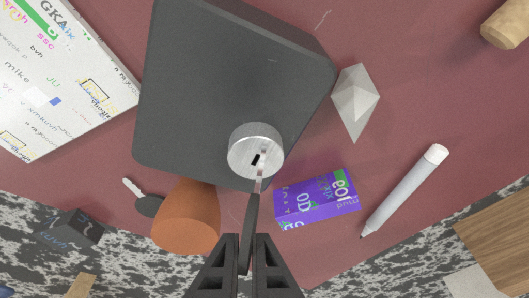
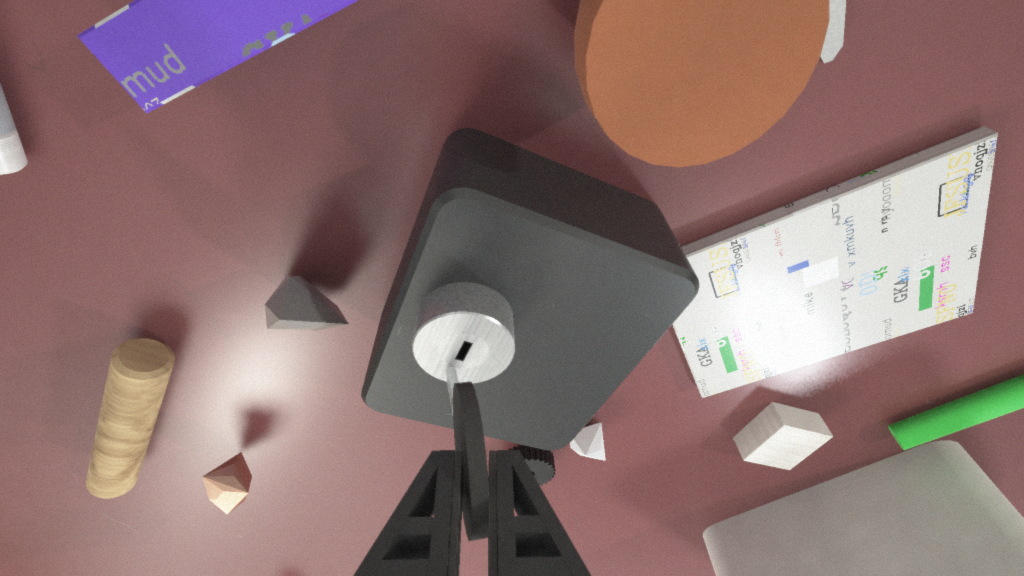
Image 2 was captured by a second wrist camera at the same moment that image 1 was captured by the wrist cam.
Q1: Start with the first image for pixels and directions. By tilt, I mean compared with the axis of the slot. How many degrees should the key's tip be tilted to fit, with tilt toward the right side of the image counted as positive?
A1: -11.0°
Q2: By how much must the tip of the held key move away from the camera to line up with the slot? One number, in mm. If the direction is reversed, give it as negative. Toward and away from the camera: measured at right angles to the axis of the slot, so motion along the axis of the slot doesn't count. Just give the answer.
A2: +7
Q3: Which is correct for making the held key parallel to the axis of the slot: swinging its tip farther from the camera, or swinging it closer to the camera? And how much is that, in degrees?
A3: Farther, 22.0 degrees
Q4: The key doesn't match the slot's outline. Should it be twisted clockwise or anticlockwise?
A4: clockwise
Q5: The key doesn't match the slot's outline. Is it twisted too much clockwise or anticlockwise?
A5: anticlockwise
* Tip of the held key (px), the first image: (264,147)
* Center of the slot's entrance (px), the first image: (255,159)
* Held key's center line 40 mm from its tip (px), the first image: (247,244)
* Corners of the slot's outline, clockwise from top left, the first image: (256,153), (261,155), (255,165), (250,164)
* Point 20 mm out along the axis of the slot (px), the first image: (256,193)
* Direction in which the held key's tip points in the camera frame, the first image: [0.15, -0.86, 0.48]
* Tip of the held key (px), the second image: (450,374)
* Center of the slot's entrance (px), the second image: (463,351)
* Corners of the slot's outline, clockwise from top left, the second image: (464,340), (473,343), (463,361), (454,359)
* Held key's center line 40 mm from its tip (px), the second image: (472,471)
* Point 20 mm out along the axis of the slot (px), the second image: (459,417)
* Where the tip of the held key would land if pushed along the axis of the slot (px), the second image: (450,372)
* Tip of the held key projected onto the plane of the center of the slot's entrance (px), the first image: (264,146)
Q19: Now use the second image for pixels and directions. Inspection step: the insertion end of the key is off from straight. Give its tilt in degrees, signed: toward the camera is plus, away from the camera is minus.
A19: -23.2°
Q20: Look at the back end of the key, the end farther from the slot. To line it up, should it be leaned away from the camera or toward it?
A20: Away
